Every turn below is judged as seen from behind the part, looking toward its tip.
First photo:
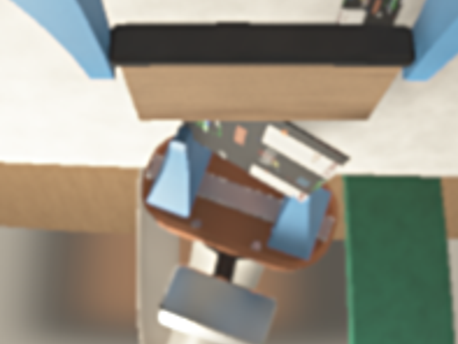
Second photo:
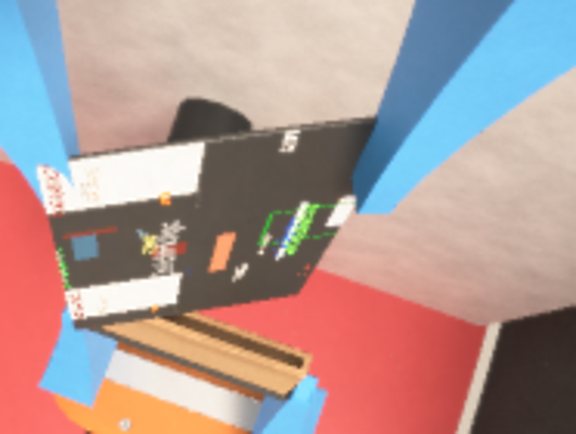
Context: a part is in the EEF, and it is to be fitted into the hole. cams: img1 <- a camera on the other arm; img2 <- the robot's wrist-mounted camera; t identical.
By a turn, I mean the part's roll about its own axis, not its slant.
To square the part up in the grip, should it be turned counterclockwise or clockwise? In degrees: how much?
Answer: 10 degrees clockwise
